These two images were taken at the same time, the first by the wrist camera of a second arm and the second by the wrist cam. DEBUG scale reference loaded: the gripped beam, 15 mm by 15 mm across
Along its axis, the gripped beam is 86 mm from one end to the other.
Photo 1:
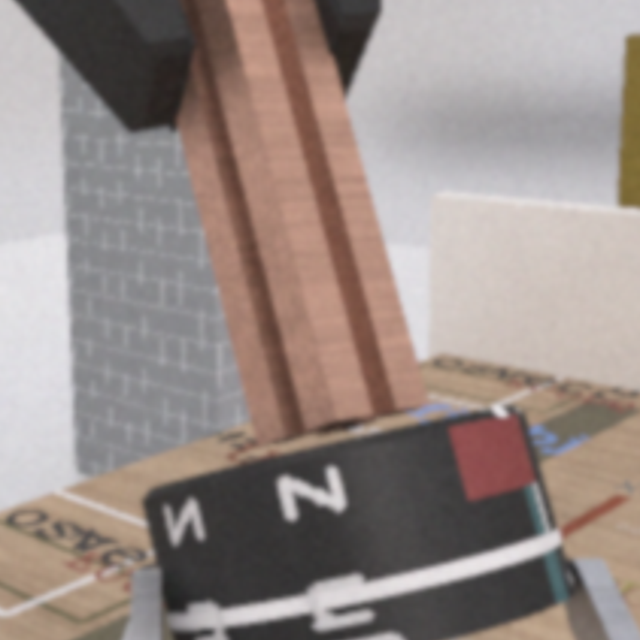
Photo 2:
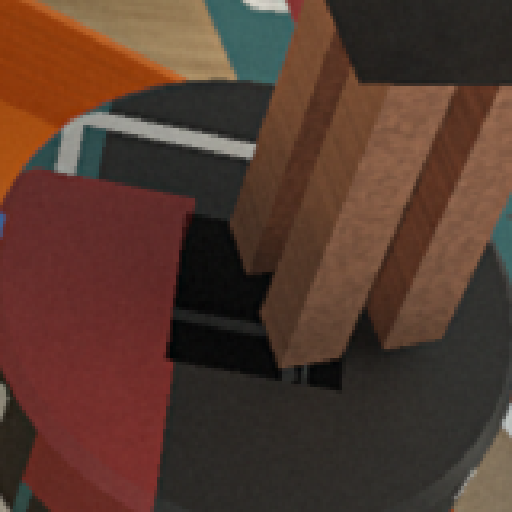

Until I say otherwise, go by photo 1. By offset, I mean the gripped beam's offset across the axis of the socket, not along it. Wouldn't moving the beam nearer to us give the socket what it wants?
No

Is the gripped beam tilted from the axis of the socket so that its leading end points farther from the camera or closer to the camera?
Closer

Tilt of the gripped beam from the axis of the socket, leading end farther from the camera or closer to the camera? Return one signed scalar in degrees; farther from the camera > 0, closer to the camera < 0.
-2

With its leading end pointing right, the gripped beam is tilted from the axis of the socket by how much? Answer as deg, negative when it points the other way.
0

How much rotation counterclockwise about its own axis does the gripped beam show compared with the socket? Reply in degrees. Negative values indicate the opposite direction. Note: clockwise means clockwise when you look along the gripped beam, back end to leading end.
22

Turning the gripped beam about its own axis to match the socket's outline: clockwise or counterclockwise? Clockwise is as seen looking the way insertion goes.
Clockwise

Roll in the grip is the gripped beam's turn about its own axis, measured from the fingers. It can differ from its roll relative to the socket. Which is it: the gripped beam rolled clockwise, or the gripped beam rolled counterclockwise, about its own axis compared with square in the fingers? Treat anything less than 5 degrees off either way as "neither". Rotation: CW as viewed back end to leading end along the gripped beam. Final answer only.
Counterclockwise
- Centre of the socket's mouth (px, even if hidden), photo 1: [315, 451]
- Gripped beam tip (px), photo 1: [342, 426]
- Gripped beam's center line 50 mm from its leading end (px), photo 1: [243, 48]
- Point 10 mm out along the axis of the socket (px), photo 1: [296, 373]
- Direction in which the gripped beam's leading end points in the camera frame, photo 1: [0.22, 0.95, -0.21]
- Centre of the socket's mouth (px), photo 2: [262, 300]
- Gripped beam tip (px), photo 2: [334, 280]
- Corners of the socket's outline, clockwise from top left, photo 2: [185, 211], [352, 244], [342, 392], [164, 359]
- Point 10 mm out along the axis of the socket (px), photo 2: [290, 234]
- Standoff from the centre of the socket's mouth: 2.1 mm
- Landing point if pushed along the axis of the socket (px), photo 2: [328, 293]
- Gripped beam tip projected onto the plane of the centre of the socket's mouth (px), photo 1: [346, 442]

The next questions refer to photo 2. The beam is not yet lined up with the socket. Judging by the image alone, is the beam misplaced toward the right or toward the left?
Toward the right

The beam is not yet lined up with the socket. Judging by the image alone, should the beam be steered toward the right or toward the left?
Toward the left
